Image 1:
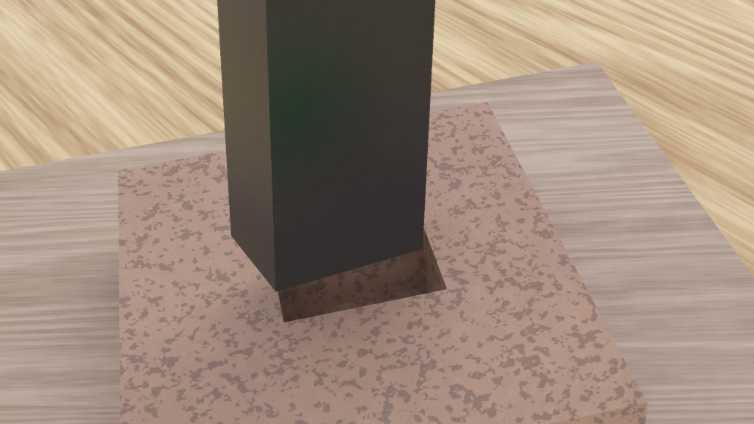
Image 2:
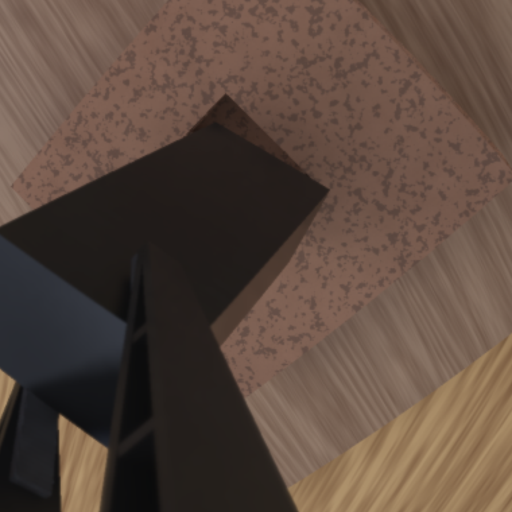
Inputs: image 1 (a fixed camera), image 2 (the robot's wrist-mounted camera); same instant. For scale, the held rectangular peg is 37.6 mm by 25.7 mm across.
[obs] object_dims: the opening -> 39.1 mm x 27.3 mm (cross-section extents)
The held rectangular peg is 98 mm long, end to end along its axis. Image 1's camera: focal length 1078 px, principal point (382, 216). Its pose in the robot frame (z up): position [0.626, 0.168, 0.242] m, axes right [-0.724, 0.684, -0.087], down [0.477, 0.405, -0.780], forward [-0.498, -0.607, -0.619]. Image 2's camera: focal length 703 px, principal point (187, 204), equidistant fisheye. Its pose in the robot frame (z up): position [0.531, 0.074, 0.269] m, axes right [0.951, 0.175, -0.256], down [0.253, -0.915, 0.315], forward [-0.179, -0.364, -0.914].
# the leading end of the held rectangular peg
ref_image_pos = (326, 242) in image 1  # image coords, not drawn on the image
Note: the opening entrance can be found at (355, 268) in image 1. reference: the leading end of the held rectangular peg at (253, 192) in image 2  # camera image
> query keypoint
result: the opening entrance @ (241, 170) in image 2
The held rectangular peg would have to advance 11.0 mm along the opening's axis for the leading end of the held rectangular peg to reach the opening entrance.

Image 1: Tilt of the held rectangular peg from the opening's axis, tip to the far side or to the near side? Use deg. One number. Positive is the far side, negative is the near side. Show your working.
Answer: If it were straight, the held rectangular peg would be seen about 51° from end-on
It's seen about 57° from end-on
Its rear end leans 57 - 51 = 6° to the far side, so its tip points to the near side
Final answer: -6
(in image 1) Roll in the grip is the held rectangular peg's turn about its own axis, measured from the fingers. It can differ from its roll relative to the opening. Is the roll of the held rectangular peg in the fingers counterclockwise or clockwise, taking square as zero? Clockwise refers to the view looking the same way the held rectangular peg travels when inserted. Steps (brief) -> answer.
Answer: Across its tip, its midline runs from (252, 262) to (395, 223)
Square in the fingers, that would run from (246, 250) to (403, 234)
So it's rolled about 16° counterclockwise
Final answer: Counterclockwise
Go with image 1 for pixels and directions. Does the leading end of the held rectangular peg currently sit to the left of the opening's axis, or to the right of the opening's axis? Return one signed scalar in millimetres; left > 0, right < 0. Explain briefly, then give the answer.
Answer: Tip at (326, 242), opening at (355, 268)
Gap along the axis ≈ 11.0 mm
Pushed straight in, it lands at (331, 277)
Its miss has a component of 24.9 px left
Scale that way ≈ 4.12 px/mm
Offset = 24.9 / 4.12 = 6.0 mm
Final answer: +6.0
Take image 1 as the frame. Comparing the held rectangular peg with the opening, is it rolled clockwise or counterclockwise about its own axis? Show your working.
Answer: Across its tip, its midline runs from (252, 262) to (395, 223)
Matched to the opening, that would run from (246, 249) to (404, 235)
So it's rolled about 18° counterclockwise
Final answer: Counterclockwise
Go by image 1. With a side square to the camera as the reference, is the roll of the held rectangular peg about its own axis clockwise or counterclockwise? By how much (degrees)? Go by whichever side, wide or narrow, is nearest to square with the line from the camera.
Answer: 26 deg counterclockwise
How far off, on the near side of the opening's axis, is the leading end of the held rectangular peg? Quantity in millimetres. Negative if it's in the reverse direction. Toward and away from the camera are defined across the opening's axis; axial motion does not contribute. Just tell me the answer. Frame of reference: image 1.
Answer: +1.8
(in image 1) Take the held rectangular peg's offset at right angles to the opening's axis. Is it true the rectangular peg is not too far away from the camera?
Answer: Yes
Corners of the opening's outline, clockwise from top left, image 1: (269, 249), (421, 220), (447, 289), (283, 322)
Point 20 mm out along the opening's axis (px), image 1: (346, 204)
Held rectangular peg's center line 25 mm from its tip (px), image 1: (325, 148)
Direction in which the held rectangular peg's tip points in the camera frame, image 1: [-0.02, 0.85, 0.52]
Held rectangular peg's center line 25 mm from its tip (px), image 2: (220, 219)
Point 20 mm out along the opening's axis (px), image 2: (228, 190)
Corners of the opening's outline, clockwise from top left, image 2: (225, 92), (319, 186), (256, 243), (166, 155)
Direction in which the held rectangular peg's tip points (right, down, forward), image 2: [0.41, -0.28, 0.87]
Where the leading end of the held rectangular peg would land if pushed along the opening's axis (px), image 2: (259, 181)
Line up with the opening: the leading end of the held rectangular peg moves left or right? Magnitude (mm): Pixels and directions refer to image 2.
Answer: 5.4 mm left
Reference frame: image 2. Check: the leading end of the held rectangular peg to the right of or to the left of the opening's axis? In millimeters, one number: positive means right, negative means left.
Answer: +5.4
